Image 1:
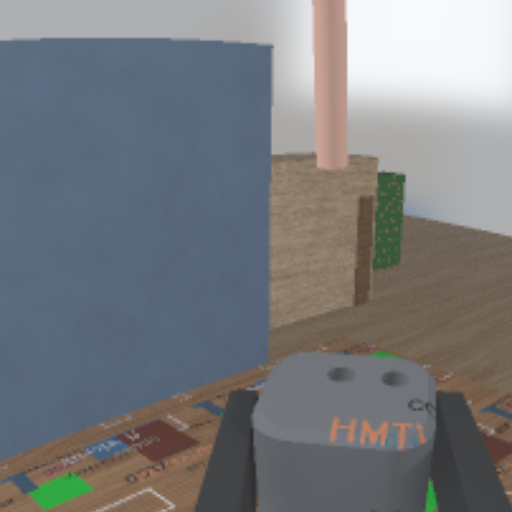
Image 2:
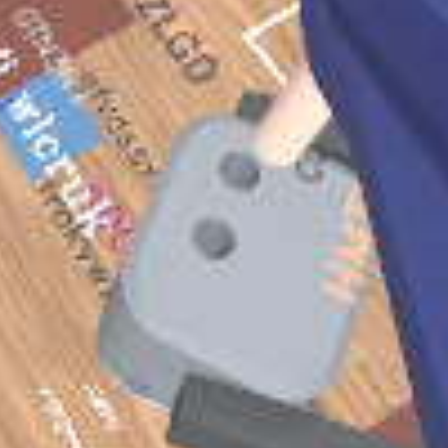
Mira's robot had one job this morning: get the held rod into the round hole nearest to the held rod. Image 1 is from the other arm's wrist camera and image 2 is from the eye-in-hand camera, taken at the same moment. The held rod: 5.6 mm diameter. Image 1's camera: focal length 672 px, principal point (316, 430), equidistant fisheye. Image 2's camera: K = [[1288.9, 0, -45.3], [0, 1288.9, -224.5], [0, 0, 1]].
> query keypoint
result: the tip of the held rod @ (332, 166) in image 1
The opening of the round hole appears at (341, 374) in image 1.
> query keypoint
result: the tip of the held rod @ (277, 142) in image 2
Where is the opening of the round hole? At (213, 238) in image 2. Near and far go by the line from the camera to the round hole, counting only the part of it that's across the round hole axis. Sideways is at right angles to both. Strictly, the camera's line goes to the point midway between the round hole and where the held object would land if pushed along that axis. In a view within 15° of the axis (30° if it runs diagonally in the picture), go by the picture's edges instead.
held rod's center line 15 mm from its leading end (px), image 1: (330, 85)
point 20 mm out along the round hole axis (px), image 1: (342, 286)
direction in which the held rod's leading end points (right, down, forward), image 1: [0.02, 0.79, 0.61]
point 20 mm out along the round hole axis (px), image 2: (239, 192)
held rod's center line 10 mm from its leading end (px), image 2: (299, 112)
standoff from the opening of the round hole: 43.7 mm
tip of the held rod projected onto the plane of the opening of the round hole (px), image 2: (212, 253)
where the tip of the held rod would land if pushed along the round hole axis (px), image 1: (331, 375)
